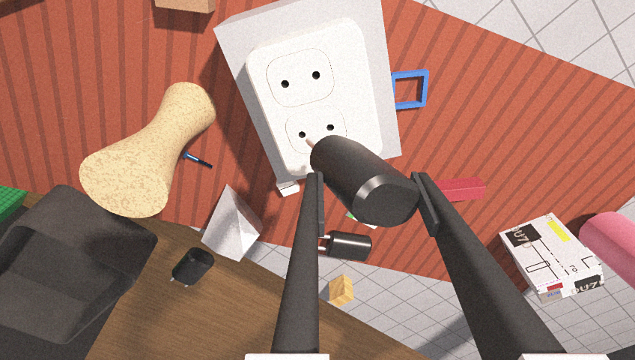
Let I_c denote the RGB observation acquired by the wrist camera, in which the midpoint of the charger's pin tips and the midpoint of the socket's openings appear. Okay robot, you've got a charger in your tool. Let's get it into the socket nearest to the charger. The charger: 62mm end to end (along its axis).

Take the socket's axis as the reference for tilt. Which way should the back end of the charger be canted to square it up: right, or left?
It should be canted left.
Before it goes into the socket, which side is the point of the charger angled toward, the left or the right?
It's angled toward the left.
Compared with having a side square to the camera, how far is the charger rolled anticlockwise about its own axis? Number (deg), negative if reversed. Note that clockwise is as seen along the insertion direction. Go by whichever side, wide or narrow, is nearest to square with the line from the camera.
20
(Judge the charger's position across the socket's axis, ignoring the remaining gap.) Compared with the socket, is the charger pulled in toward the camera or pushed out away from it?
Pulled in
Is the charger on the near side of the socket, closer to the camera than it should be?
Yes
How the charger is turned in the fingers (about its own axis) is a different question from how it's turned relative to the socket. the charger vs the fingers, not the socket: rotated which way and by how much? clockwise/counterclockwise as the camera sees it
clockwise, 26°
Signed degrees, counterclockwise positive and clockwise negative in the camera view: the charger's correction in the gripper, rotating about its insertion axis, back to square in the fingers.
26°
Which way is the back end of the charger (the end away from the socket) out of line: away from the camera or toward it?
Toward it
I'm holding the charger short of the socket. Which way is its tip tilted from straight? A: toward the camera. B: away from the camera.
B
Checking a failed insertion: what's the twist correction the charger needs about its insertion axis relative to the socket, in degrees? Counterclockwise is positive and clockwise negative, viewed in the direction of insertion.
43°
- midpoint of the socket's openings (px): (316, 131)
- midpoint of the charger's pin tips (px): (323, 144)
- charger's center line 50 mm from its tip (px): (374, 190)
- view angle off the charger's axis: 34 degrees
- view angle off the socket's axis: 26 degrees
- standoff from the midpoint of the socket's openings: 34.8 mm
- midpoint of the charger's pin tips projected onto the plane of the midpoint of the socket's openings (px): (322, 118)
